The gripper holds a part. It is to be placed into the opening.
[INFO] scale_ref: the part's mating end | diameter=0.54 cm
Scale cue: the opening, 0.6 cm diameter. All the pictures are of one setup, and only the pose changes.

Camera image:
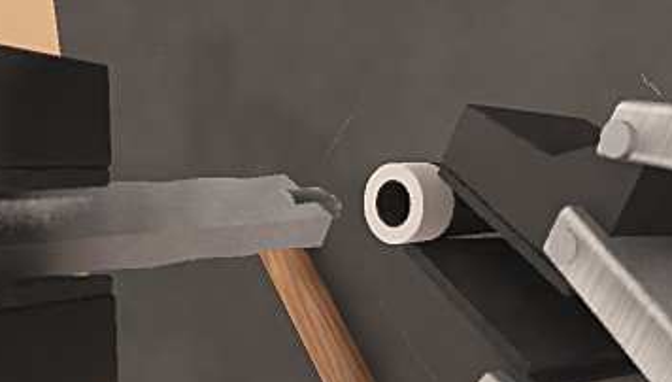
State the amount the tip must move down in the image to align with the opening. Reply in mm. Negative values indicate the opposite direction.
0
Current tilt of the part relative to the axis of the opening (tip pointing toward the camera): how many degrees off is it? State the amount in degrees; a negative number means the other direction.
0
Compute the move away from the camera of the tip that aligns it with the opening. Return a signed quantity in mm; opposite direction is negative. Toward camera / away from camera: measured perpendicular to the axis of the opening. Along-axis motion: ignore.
0
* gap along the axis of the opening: 10 mm

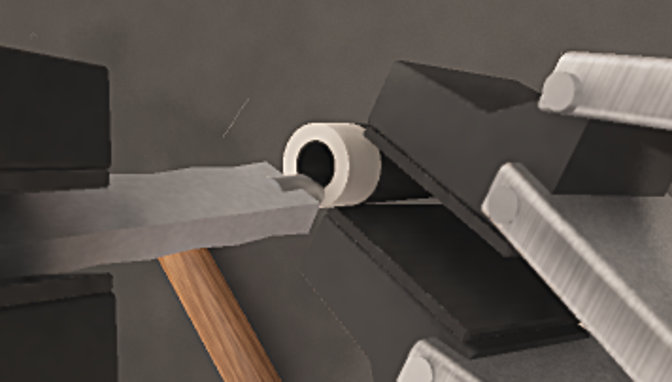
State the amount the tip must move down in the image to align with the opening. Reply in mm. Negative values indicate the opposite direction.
-4
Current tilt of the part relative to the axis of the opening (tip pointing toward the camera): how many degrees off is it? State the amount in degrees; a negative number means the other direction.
1
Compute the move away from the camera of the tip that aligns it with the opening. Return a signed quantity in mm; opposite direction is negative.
0
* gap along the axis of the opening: 0 mm

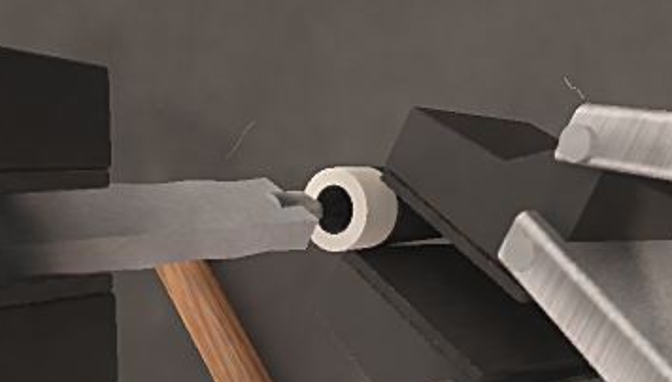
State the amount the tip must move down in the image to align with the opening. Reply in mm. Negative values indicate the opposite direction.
0
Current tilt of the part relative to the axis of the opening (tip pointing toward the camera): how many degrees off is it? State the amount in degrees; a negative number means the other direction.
0
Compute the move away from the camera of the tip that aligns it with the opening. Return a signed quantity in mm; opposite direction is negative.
0
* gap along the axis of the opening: 3 mm

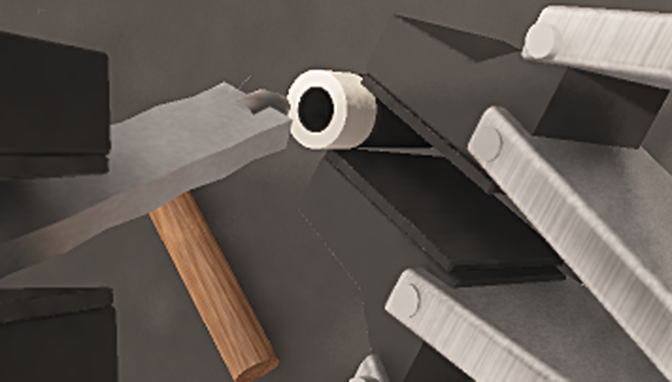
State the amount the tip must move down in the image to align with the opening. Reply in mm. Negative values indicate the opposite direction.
0
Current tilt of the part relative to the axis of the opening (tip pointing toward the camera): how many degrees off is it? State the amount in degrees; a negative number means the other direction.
-7
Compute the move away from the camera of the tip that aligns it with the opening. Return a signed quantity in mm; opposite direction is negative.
4
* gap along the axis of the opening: 10 mm

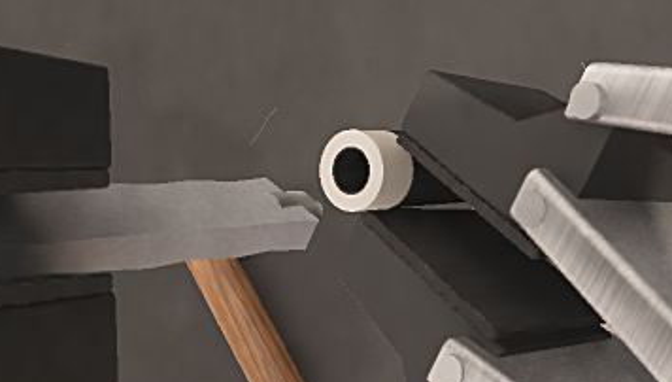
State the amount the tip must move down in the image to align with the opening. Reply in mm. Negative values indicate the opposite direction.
-5
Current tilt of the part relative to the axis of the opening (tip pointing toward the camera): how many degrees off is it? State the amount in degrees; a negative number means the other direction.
-1
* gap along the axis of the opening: 6 mm

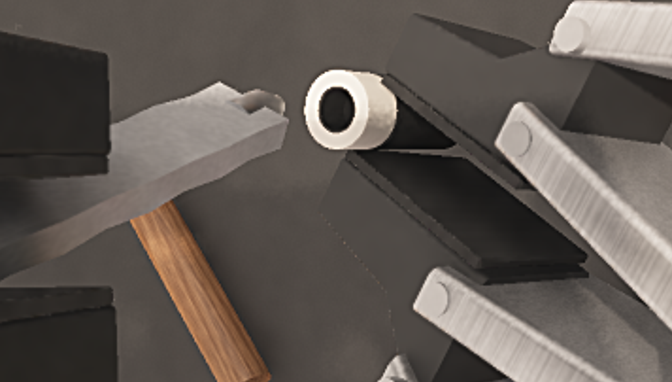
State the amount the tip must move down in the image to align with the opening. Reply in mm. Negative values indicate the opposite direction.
0
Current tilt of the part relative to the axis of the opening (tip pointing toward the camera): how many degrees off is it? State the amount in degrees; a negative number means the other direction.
-7
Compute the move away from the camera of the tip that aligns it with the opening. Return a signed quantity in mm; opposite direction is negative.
0
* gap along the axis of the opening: 11 mm
